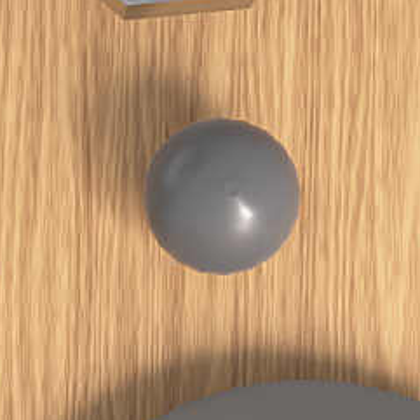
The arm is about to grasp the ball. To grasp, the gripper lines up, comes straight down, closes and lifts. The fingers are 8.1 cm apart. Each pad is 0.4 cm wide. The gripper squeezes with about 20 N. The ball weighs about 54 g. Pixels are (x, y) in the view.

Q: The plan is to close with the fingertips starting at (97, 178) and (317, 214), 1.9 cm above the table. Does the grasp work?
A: Yes
